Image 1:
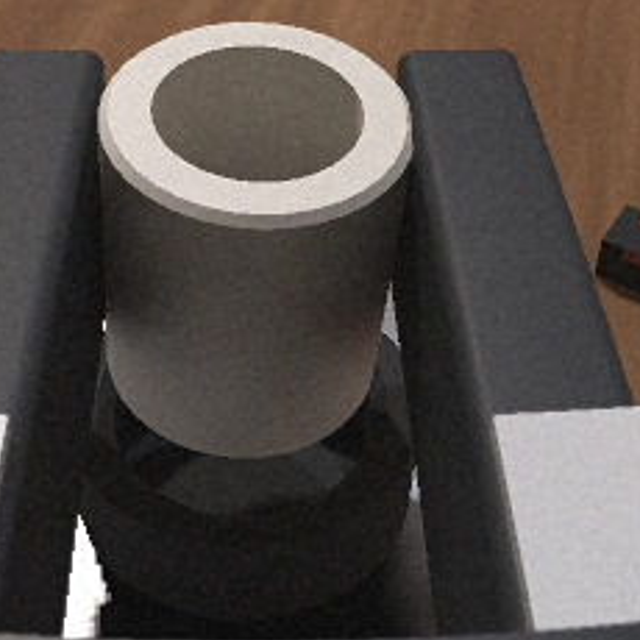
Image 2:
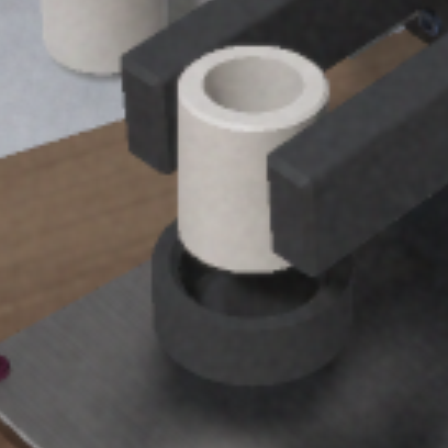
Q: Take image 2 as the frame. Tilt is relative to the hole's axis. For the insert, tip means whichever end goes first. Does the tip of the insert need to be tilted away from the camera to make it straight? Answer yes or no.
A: yes
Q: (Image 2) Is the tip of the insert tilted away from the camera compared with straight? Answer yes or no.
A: no
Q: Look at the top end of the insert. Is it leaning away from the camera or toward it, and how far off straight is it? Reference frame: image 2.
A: Away from the camera, 5 degrees
